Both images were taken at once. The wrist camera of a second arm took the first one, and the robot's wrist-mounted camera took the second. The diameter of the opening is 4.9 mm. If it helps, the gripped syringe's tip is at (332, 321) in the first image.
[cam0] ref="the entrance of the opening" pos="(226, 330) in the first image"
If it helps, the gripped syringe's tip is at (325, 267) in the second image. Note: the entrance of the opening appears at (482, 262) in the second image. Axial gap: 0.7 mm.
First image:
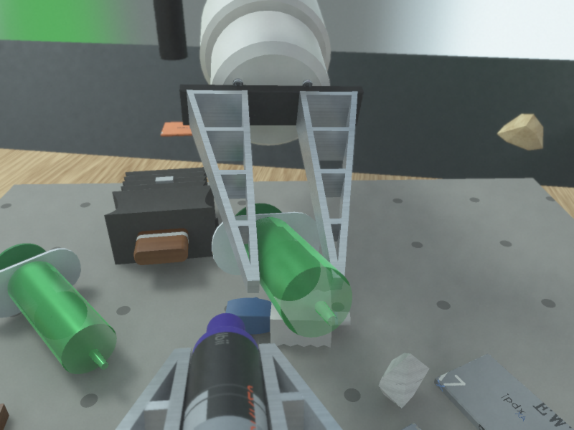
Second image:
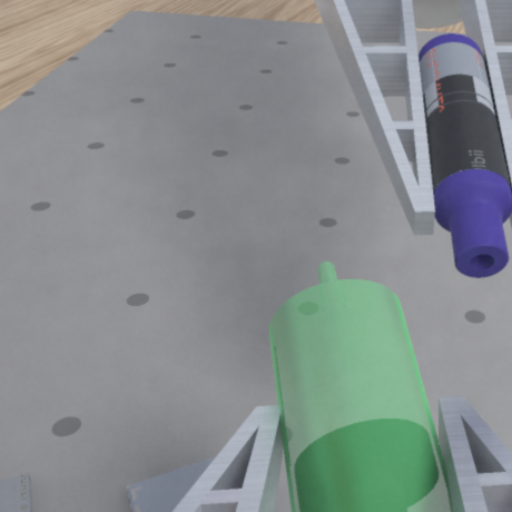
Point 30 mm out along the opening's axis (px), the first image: (226, 288)
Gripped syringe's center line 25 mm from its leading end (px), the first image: (304, 287)
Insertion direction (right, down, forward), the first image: [0.12, 0.24, -0.96]
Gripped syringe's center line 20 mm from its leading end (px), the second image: (343, 355)
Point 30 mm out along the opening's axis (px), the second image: (504, 400)
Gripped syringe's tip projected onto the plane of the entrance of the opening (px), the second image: (325, 264)
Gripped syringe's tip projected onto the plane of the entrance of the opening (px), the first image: (333, 322)

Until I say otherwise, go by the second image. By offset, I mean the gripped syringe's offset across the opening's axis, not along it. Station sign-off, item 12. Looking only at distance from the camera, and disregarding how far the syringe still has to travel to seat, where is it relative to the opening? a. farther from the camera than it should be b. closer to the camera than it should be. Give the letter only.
b

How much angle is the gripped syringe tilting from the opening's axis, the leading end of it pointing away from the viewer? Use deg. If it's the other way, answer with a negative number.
0
